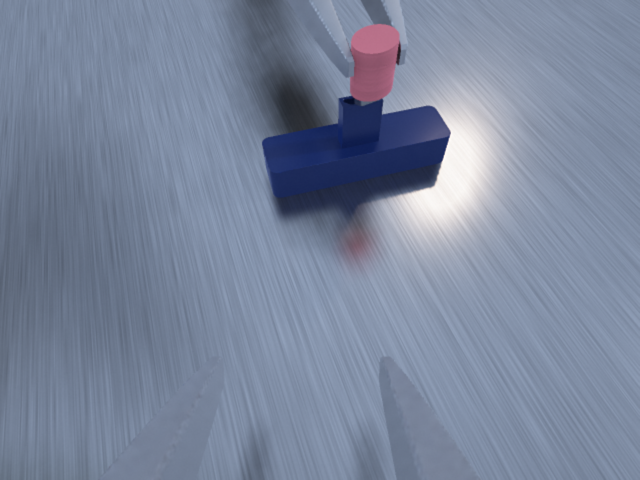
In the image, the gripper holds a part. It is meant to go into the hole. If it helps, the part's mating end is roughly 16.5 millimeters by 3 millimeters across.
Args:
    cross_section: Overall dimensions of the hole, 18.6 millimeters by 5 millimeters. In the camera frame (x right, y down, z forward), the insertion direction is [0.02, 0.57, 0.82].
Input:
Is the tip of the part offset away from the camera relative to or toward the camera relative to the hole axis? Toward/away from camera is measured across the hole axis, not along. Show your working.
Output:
Lower end at (370, 101), hole at (360, 99)
Gap along the axis ≈ 1.3 mm
Pushed straight in, it lands at (369, 103)
Its miss has a component of 3.4 px toward the camera
Scale that way ≈ 1.22 px/mm
Offset = 3.4 / 1.22 = 2.8 mm
Answer: toward
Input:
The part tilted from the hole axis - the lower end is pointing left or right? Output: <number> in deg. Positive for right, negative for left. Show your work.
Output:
Lower end at (370, 101)
30 mm back along its center line: (374, 54)
If it were straight, that would be at (374, 47)
The difference has a component of 0.1 px left
At about 2.18 px/mm, that's 0.1 / 2.18 = 0.0 mm
Its tail end leans asin(0.0 / 30) = 0° that way
Answer: 0
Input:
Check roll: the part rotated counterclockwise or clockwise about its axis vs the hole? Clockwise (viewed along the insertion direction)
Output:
counterclockwise
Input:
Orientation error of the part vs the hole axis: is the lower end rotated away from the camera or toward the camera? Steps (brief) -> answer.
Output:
Lower end at (370, 101)
30 mm back along its center line: (374, 54)
If it were straight, that would be at (374, 47)
The difference has a component of 6.0 px toward the camera
At about 1.25 px/mm, that's 6.0 / 1.25 = 4.8 mm
Its tail end leans asin(4.8 / 30) = 9° that way, so its lower end points away from the camera
Answer: away
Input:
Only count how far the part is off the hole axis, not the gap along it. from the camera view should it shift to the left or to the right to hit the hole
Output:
to the left
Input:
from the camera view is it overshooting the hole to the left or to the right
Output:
to the right
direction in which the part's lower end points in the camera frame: [0.04, 0.43, 0.90]
